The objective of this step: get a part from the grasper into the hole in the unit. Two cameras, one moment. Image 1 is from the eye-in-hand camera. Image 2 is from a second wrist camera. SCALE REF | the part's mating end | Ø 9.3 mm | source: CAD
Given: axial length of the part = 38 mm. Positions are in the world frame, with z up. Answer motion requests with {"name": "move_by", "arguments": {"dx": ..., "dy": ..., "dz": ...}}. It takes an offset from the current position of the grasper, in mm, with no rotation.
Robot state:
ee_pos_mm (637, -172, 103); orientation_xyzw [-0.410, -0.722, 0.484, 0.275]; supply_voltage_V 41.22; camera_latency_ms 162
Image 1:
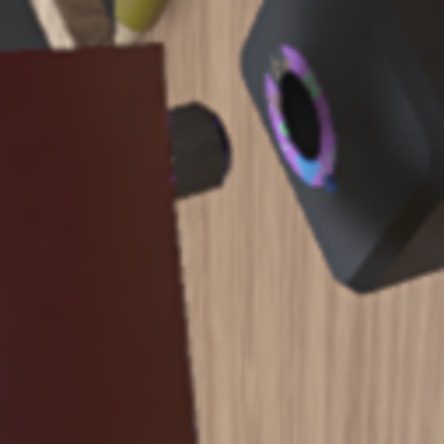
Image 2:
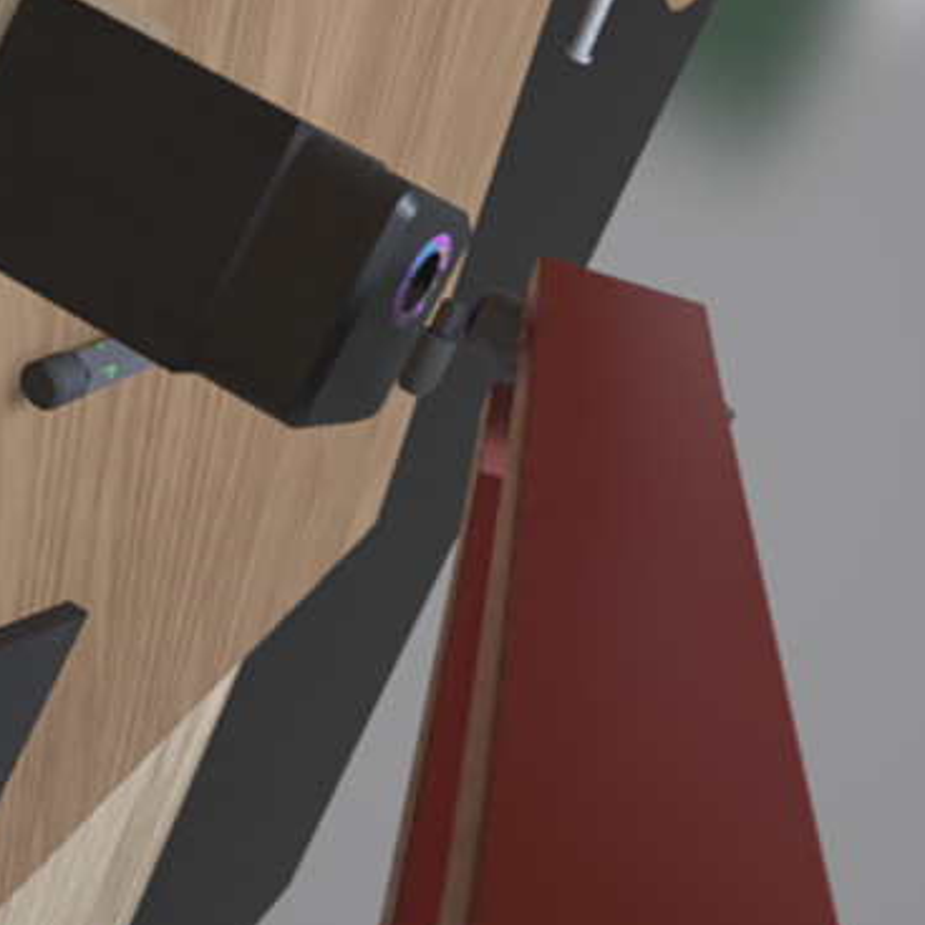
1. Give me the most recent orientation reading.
[-0.410, -0.722, 0.484, 0.275]
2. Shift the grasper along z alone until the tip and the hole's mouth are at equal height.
{"name": "move_by", "arguments": {"dx": 0, "dy": 0, "dz": -9}}
